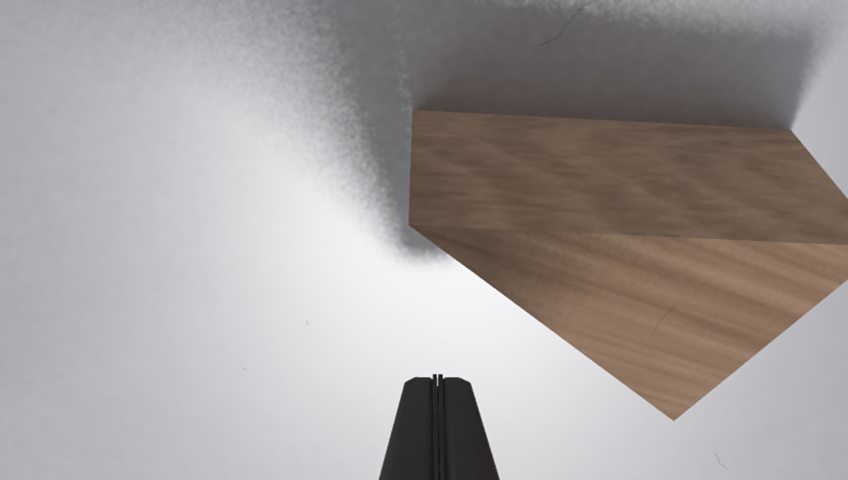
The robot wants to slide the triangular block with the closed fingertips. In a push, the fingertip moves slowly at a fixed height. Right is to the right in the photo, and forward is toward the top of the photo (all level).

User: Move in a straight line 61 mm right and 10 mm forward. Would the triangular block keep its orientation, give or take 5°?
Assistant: No.

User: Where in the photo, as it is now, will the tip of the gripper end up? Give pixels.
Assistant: [766, 360]

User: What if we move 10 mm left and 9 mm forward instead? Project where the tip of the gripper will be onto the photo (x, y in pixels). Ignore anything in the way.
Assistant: [383, 361]
